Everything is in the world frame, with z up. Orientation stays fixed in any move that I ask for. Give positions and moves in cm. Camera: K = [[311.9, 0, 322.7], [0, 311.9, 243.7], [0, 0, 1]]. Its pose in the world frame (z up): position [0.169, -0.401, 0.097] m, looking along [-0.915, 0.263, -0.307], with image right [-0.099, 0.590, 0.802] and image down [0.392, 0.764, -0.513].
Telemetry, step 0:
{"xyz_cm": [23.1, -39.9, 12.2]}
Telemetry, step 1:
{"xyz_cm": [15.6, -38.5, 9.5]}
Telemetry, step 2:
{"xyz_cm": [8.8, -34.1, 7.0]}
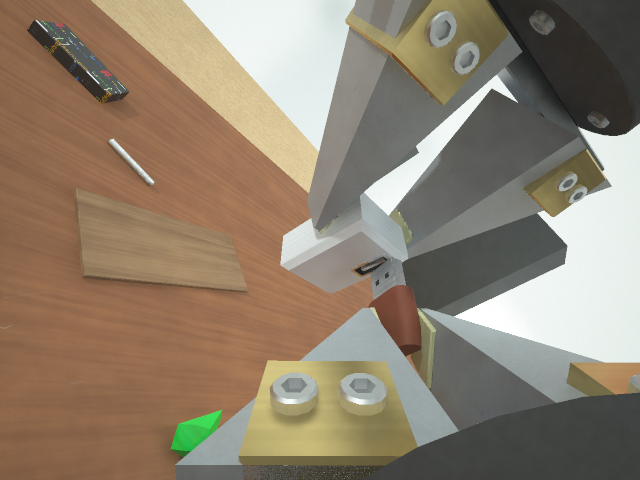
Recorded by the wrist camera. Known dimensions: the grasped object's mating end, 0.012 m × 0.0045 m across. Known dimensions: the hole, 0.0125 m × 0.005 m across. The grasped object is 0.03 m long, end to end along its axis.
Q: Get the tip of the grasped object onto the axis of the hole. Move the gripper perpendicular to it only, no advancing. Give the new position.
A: [8.9, -34.4, 6.6]

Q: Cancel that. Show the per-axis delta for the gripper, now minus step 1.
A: [-6.8, 4.4, -2.5]
